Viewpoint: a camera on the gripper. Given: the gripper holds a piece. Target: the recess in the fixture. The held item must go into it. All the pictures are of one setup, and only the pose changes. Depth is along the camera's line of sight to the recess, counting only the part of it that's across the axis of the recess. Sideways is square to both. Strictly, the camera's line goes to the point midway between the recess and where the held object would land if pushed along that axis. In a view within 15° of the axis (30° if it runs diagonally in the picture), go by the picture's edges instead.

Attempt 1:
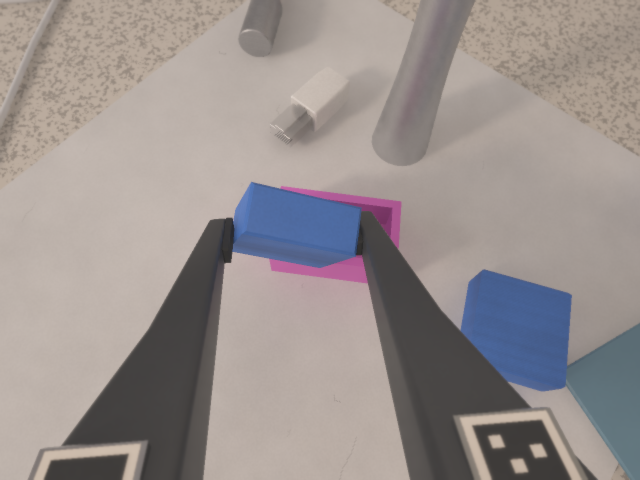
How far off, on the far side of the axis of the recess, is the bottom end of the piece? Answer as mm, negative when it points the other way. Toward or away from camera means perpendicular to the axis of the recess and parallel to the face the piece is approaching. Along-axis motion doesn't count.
-8.0
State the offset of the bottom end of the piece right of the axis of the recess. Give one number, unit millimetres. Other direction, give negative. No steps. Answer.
-20.9
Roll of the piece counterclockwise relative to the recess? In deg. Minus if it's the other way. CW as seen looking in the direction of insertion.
1
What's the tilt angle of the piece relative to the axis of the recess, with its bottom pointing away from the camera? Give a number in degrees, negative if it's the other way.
13
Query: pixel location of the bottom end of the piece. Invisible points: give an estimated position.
(277, 239)
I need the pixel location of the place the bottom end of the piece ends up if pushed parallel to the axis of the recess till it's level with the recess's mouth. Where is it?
(278, 246)
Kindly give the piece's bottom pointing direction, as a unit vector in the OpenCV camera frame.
[-0.31, 0.16, 0.94]

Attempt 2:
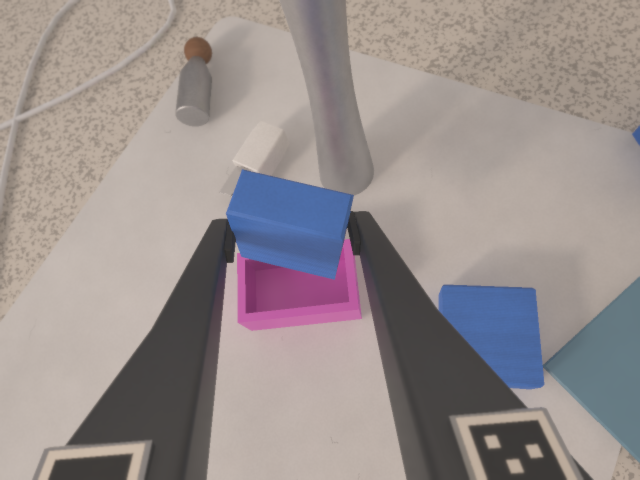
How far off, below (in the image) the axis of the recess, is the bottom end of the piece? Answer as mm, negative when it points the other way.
-4.7
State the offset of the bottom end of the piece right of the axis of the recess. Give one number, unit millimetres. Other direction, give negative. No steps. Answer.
3.6
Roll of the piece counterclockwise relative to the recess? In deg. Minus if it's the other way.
-18
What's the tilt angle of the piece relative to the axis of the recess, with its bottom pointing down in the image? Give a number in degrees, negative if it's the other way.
2
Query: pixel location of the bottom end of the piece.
(293, 249)
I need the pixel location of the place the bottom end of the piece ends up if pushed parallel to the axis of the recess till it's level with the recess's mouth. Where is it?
(304, 268)
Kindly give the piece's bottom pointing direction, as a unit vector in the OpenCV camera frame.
[-0.03, 0.39, 0.92]

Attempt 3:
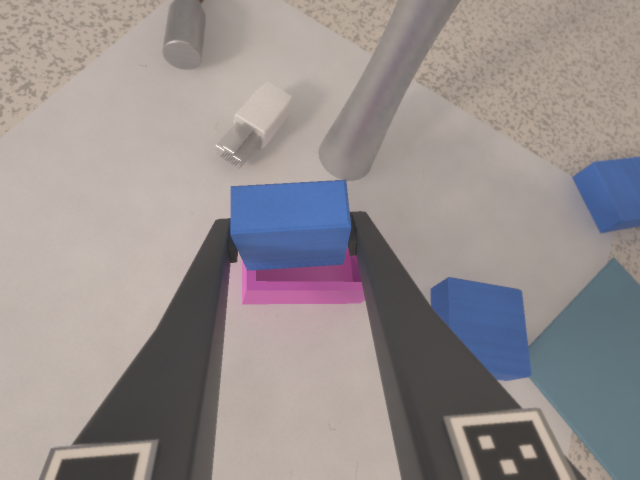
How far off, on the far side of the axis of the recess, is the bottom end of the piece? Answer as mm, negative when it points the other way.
-3.7
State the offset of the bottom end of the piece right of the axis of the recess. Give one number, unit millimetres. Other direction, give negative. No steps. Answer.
-5.8
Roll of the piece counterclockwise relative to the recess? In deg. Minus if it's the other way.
0
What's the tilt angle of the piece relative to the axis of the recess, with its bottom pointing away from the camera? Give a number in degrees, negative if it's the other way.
8
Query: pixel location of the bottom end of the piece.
(294, 248)
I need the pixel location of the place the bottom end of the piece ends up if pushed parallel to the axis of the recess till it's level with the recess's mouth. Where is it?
(292, 252)
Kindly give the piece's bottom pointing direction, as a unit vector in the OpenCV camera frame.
[-0.01, 0.36, 0.93]

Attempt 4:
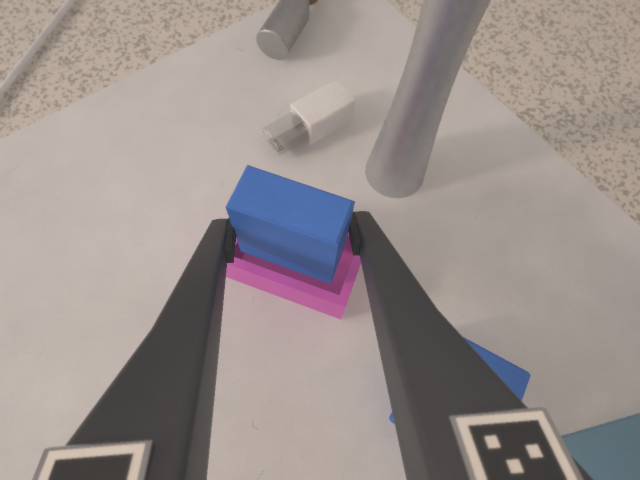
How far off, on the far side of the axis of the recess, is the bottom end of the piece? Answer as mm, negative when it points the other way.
-1.5
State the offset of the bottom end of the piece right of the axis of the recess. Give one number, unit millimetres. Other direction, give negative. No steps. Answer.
-0.9
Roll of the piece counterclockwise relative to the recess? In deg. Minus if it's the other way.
0
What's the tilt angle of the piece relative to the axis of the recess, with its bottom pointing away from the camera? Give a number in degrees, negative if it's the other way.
0
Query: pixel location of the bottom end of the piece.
(293, 249)
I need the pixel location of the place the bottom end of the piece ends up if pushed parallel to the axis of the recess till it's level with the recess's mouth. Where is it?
(293, 251)
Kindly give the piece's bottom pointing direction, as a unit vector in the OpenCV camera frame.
[-0.03, 0.39, 0.92]

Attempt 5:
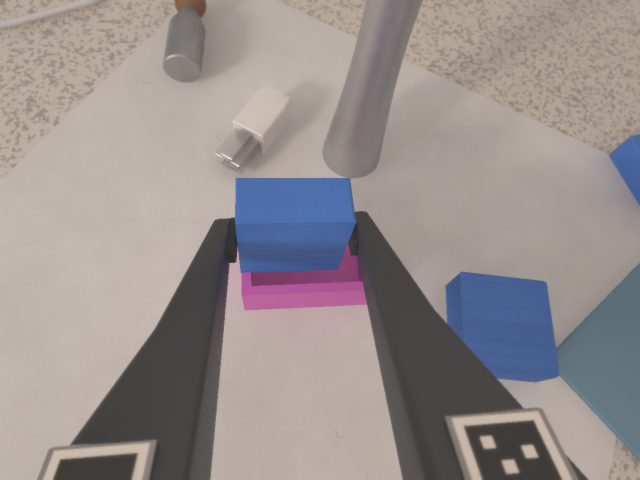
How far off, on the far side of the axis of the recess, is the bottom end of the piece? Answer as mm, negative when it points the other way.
-1.2
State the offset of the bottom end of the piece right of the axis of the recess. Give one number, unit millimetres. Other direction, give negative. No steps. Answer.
-6.9
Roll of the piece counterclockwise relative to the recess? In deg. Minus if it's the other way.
0
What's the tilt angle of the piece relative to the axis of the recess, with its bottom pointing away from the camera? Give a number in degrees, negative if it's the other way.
-3
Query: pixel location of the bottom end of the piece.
(288, 252)
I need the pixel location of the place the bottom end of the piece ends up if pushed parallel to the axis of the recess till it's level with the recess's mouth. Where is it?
(288, 253)
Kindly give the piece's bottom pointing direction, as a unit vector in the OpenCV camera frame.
[-0.11, 0.46, 0.88]

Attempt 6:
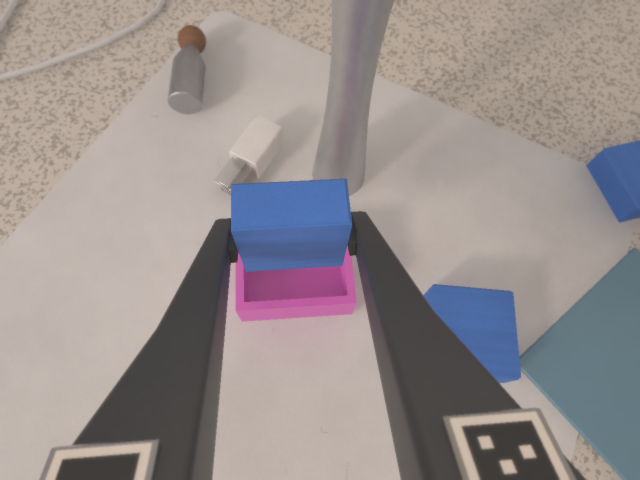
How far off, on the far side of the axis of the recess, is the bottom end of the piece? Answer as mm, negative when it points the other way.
0.0
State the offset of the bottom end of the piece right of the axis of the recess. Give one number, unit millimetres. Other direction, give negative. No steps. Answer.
0.0
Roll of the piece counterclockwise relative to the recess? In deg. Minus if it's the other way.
0
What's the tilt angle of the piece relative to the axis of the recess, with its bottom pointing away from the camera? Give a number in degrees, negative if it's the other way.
0
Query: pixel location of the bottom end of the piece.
(293, 249)
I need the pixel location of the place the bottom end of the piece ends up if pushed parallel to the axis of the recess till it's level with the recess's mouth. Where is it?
(294, 271)
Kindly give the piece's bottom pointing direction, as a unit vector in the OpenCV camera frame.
[-0.03, 0.39, 0.92]

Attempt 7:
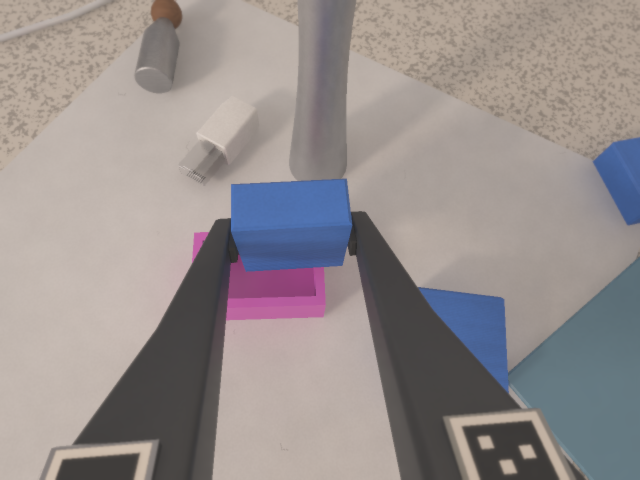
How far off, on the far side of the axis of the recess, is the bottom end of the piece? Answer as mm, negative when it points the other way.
2.4
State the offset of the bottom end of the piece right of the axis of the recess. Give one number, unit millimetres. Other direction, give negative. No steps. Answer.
13.0
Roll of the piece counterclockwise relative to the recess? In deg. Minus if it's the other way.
2
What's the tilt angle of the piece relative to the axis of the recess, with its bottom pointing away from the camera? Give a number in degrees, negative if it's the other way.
0
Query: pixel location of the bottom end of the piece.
(293, 249)
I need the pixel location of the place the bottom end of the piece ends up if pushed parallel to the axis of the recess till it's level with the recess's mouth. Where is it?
(293, 255)
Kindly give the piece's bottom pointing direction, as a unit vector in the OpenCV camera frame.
[-0.03, 0.39, 0.92]

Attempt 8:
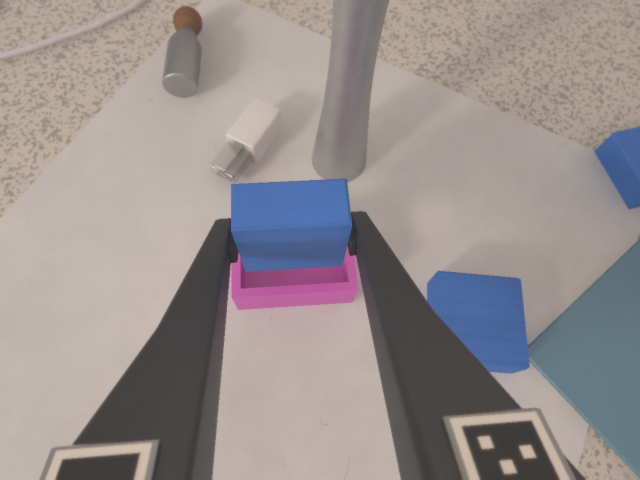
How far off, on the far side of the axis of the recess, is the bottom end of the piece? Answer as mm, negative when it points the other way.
-2.7
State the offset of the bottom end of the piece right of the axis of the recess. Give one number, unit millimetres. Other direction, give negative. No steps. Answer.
0.1
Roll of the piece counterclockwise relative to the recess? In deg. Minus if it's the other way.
0
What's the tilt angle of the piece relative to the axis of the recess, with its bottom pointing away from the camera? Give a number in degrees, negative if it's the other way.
0
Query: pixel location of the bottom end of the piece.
(293, 249)
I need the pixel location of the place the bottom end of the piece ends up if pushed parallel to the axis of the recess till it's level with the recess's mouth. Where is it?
(294, 264)
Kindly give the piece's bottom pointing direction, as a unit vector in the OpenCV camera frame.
[-0.03, 0.39, 0.92]
